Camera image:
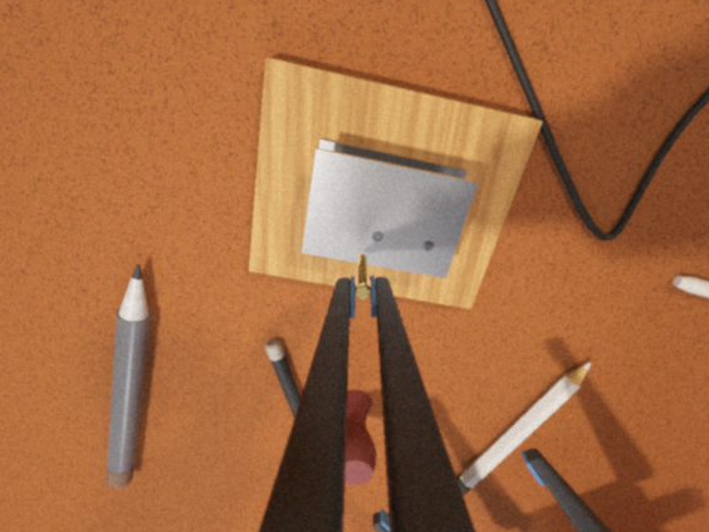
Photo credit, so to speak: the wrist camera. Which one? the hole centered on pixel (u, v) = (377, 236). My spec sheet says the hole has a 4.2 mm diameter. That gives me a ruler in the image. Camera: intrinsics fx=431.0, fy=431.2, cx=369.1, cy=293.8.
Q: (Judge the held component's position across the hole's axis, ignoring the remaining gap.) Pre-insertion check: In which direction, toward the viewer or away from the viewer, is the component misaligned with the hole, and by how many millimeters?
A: Away from the viewer, 5 mm
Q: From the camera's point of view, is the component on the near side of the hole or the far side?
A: The far side.
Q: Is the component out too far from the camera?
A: Yes
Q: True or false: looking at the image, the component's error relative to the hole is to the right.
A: False
